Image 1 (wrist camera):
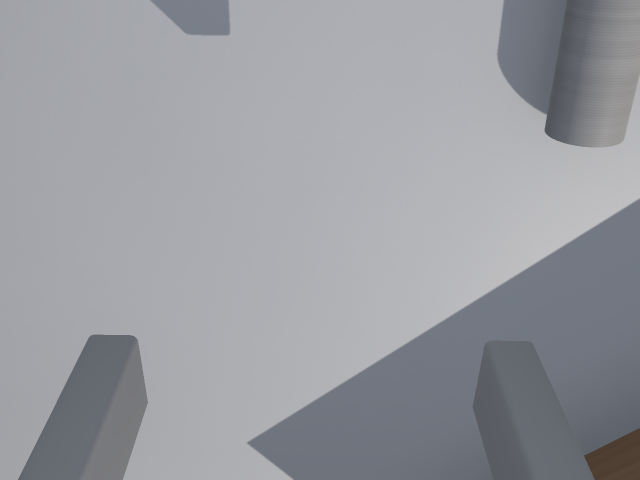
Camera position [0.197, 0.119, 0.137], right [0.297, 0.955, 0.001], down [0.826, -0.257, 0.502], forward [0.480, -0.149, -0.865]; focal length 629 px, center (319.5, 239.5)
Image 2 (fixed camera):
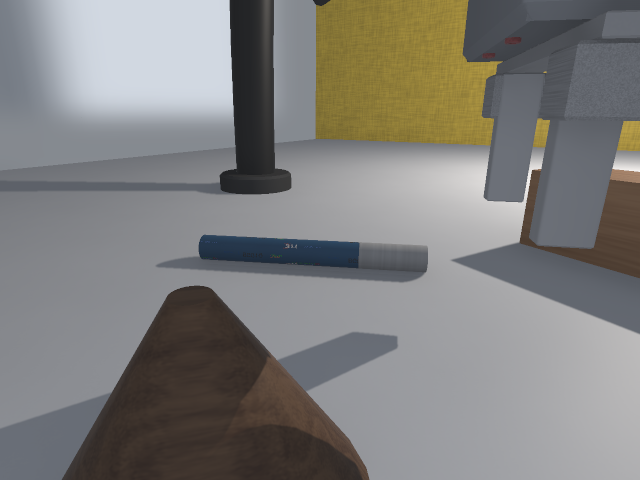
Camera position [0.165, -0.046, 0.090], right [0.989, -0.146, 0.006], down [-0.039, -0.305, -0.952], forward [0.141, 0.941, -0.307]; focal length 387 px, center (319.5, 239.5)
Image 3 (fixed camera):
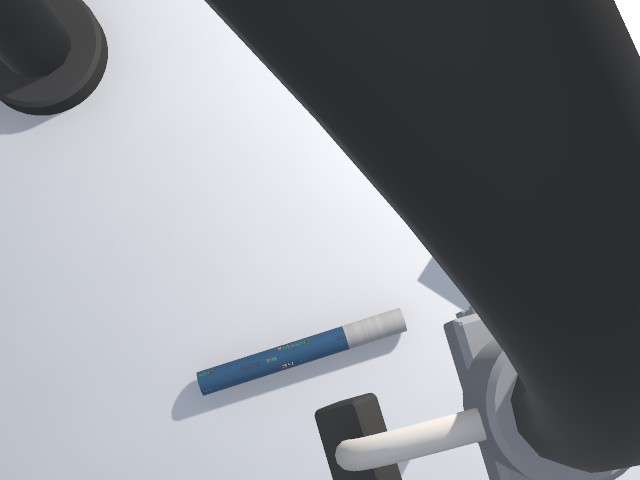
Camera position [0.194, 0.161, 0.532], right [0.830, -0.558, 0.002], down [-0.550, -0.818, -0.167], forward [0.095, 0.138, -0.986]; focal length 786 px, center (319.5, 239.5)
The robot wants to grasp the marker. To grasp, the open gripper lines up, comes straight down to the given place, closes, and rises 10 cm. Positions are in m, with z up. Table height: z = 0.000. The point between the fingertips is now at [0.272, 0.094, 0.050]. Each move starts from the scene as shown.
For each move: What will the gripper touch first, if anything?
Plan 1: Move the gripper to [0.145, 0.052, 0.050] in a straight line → The cone
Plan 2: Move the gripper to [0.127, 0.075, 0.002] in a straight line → The cone
